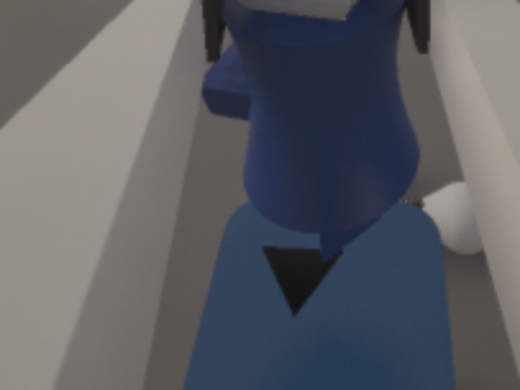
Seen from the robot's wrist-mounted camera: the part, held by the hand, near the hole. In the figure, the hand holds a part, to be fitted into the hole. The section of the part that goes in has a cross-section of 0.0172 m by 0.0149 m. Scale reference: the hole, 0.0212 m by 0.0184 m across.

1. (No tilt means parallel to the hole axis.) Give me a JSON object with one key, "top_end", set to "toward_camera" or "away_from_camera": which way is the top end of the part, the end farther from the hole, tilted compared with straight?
{"top_end": "away_from_camera"}
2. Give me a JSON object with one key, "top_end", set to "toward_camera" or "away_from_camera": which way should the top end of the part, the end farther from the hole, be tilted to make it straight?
{"top_end": "toward_camera"}
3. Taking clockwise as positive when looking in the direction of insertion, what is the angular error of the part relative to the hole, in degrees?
16°
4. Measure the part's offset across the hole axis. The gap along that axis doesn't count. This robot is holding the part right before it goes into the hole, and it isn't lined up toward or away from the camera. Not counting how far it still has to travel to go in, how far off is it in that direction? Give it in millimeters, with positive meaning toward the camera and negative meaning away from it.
+7.2 mm
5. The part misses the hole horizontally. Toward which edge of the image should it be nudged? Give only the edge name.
left
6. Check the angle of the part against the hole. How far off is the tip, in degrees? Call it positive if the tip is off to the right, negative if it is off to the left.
+3°
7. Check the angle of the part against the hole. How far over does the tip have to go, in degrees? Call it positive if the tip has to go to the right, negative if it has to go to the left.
-3°
